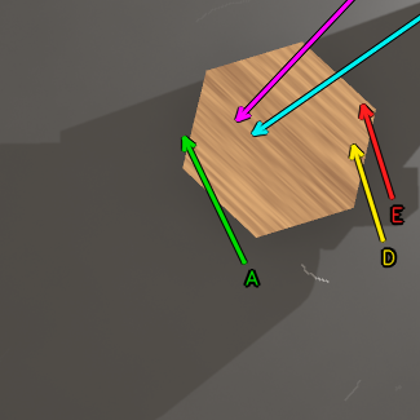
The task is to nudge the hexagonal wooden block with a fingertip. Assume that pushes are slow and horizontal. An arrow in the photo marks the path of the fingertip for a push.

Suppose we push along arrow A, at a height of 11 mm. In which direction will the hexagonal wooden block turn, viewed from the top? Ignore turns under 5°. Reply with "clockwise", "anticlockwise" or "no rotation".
clockwise
